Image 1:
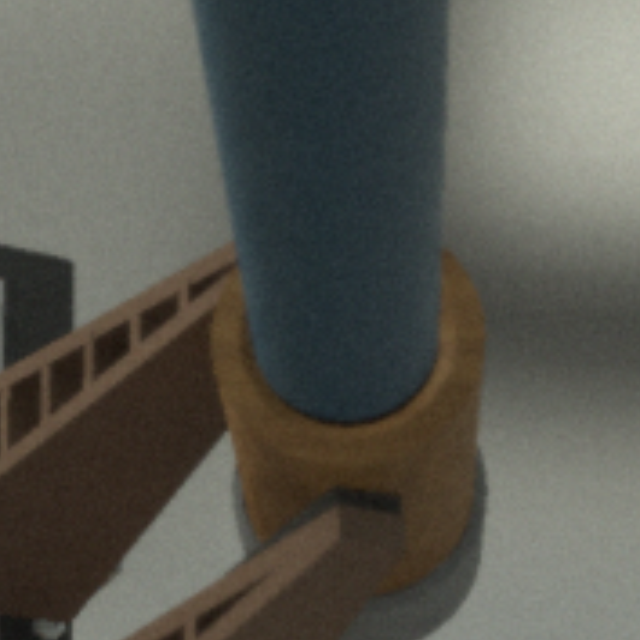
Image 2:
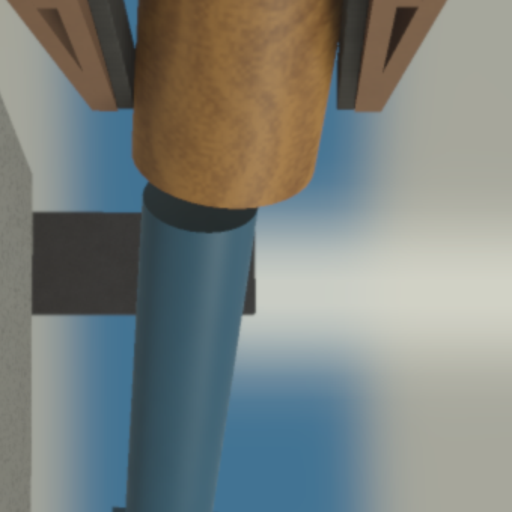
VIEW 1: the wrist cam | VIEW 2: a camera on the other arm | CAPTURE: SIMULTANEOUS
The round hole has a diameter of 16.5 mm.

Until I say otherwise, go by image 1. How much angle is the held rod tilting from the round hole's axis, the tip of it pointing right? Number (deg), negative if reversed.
0
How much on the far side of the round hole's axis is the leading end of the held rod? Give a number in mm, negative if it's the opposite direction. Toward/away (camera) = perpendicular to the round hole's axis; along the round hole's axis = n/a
-2.4
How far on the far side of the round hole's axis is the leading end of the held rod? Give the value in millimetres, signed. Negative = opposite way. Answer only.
-2.4
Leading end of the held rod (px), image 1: (345, 332)
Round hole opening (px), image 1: (347, 335)
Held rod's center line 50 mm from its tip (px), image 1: (325, 66)
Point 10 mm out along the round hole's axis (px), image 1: (344, 294)
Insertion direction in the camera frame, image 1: [0.08, 0.32, 0.95]
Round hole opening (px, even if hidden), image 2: (223, 155)
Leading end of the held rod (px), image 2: (200, 198)
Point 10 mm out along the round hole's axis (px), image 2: (216, 217)
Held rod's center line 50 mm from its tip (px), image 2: (175, 441)
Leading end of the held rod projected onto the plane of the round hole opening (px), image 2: (205, 154)
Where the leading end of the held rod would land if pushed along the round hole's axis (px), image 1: (347, 360)
